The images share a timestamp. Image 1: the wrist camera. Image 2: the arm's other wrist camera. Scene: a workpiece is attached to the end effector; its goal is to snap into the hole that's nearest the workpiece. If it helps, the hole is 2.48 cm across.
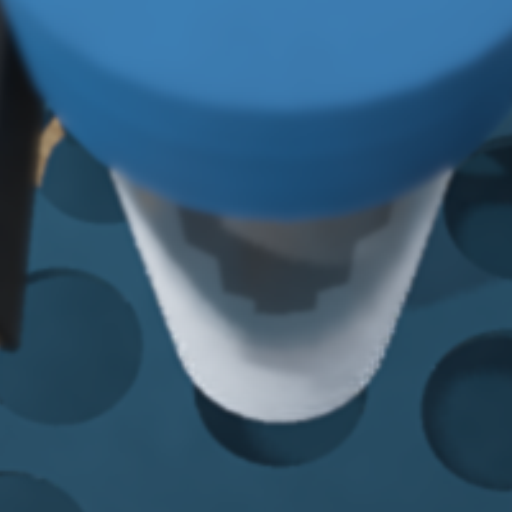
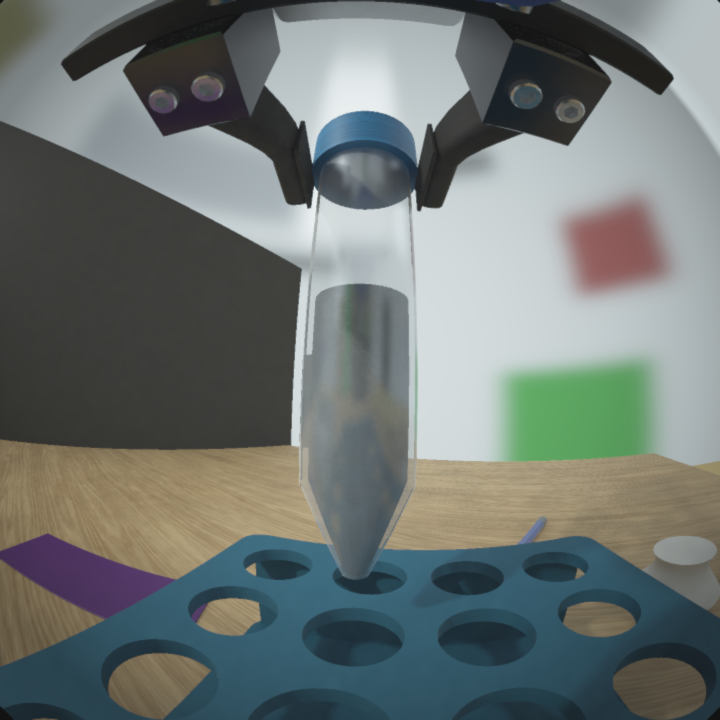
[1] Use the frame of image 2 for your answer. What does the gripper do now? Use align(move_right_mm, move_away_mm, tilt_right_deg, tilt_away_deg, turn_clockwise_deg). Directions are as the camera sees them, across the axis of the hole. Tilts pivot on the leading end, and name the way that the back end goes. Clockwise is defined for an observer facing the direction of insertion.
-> align(-0.1, 0.2, 0, 0, 0)

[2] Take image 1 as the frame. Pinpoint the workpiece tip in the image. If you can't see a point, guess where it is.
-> [281, 358]

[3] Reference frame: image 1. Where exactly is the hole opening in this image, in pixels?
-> [280, 384]

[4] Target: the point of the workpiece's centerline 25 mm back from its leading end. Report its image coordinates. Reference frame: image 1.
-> [281, 310]

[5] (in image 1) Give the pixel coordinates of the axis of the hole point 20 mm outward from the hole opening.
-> [280, 356]

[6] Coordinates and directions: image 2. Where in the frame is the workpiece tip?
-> [355, 573]

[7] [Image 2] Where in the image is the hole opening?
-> [353, 634]

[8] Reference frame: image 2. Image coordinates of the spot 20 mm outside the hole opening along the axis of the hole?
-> [354, 570]

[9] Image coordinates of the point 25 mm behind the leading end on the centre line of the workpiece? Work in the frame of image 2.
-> [357, 468]

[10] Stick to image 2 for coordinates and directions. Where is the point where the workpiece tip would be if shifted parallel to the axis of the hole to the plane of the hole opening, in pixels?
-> [354, 634]

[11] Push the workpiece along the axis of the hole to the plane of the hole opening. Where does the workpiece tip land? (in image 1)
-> [281, 385]
